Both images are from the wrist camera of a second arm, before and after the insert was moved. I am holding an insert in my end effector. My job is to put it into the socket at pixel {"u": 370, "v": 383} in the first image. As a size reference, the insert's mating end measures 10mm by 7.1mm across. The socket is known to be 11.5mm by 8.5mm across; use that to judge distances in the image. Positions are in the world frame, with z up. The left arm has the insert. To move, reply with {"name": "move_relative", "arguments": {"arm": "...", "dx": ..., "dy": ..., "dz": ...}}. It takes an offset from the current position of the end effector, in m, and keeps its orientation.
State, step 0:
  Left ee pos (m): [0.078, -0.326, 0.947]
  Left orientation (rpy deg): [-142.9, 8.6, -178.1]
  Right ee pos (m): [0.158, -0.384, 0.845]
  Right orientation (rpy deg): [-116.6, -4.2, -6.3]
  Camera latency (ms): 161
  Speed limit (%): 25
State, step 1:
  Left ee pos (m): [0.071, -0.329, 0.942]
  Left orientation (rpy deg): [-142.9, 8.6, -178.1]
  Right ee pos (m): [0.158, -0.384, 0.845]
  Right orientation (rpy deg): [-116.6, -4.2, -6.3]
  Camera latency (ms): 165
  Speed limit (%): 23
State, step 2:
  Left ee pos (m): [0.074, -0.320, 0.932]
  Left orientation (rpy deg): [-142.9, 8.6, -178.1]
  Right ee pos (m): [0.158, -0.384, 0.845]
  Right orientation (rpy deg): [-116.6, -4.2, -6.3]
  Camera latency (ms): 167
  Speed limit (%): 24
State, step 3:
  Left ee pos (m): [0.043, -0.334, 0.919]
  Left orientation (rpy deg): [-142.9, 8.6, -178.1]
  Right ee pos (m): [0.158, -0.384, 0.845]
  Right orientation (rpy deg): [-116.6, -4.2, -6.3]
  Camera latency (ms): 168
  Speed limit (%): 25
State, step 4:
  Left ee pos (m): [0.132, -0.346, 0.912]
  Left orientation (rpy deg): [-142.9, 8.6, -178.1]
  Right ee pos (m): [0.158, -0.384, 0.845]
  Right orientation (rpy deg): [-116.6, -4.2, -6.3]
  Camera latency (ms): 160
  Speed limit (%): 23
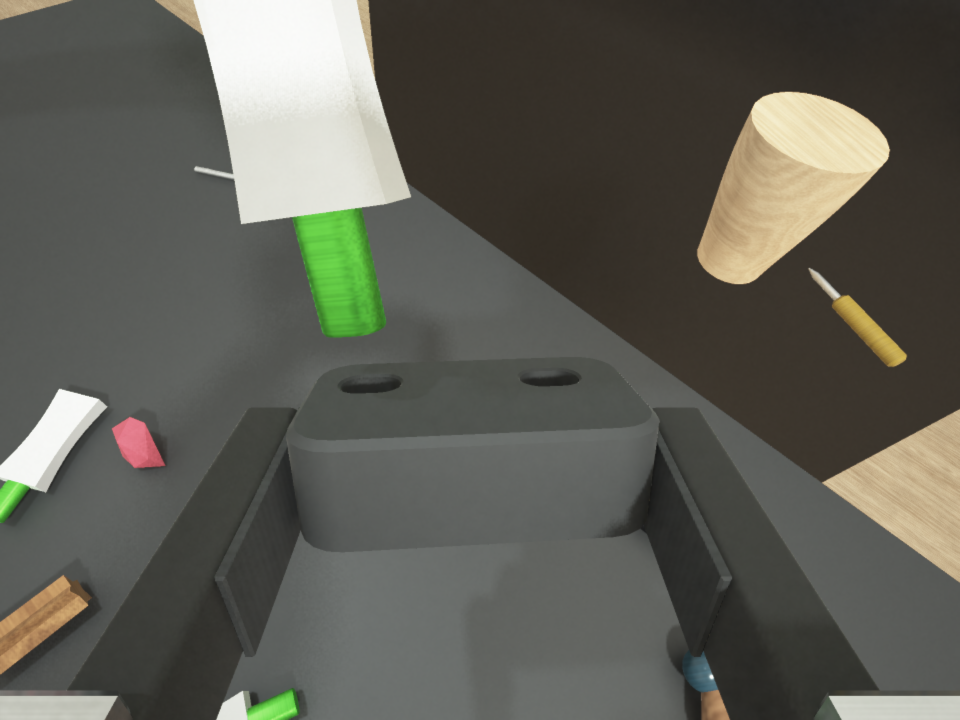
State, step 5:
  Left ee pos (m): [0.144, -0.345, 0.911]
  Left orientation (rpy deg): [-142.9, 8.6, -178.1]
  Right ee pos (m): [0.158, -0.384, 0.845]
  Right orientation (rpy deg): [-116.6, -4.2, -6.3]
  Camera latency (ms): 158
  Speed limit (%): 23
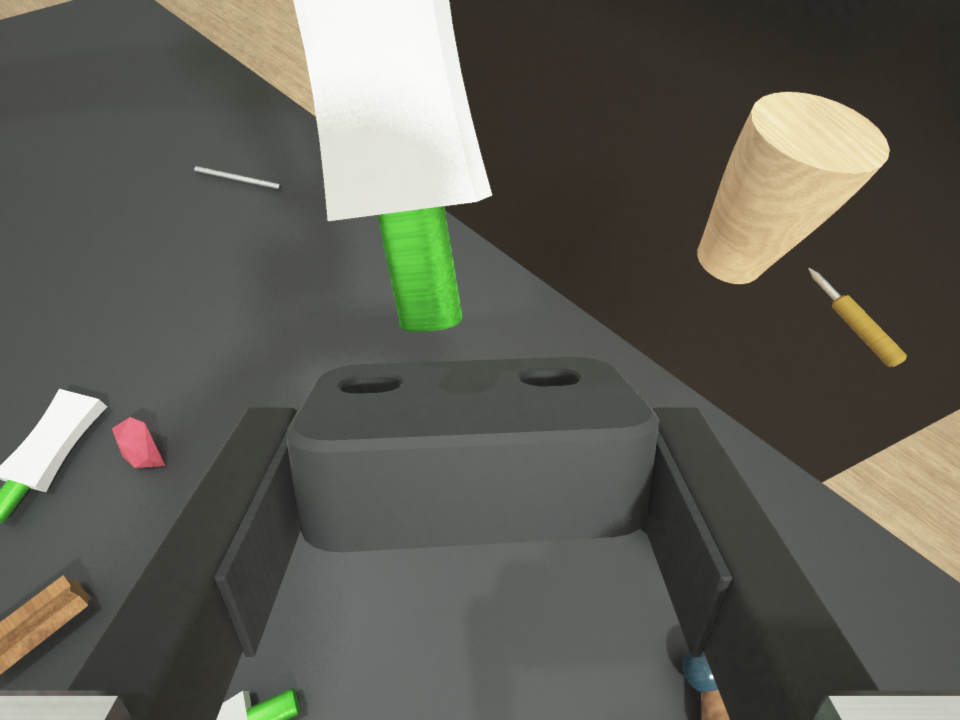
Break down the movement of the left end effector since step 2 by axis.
[0.070, -0.025, -0.021]
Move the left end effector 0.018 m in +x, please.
{"name": "move_relative", "arguments": {"arm": "left", "dx": 0.018, "dy": 0.000, "dz": 0.000}}
